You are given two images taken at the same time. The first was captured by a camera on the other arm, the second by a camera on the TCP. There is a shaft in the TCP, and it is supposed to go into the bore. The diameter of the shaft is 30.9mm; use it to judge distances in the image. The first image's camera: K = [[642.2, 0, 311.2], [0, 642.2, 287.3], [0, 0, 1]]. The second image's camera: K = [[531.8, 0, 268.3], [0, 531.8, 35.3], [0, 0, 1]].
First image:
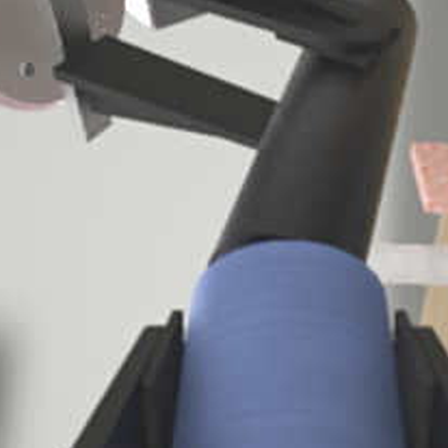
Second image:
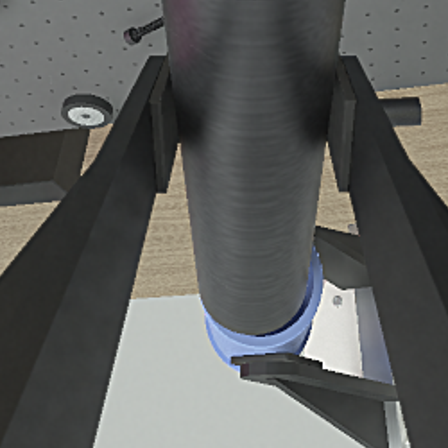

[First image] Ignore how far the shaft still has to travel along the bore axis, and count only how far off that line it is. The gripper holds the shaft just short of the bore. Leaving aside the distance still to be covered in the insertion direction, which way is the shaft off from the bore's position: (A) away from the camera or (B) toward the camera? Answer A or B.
A
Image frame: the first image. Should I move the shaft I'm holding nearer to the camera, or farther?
I should move it nearer.
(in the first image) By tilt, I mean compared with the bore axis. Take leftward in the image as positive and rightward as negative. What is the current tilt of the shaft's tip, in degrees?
13°
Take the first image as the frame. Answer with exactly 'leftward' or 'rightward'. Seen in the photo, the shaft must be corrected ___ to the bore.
rightward
